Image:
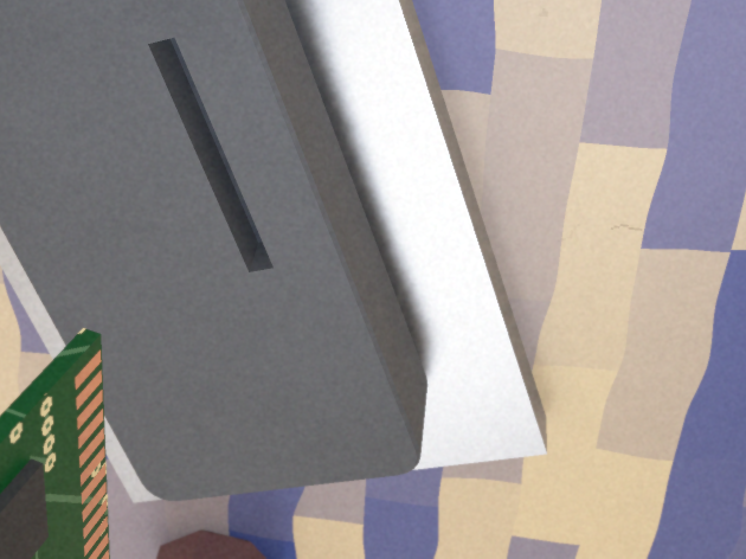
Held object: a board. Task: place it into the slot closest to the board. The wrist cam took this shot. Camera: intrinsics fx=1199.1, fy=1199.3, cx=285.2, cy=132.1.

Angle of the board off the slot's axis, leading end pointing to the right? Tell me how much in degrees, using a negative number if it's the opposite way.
14
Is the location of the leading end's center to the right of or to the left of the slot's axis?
right
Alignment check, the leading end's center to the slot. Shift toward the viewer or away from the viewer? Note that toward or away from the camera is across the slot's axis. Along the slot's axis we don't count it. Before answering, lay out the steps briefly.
Leading end at (99, 473), slot at (213, 161)
Gap along the axis ≈ 45.7 mm
Pushed straight in, it lands at (218, 172)
Its miss has a component of 8.2 px away from the viewer
Scale that way ≈ 7.07 px/mm
Offset = 8.2 / 7.07 = 1.2 mm
Answer: toward
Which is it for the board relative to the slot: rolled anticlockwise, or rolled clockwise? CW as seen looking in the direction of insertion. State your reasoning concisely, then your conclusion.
Across its leading end, its midline runs from (91, 470) to (108, 476)
Matched to the slot, that would run from (92, 472) to (107, 473)
So it's rolled about 21° clockwise
Answer: clockwise
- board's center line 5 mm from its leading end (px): (66, 514)
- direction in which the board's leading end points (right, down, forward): [0.40, -0.44, 0.81]
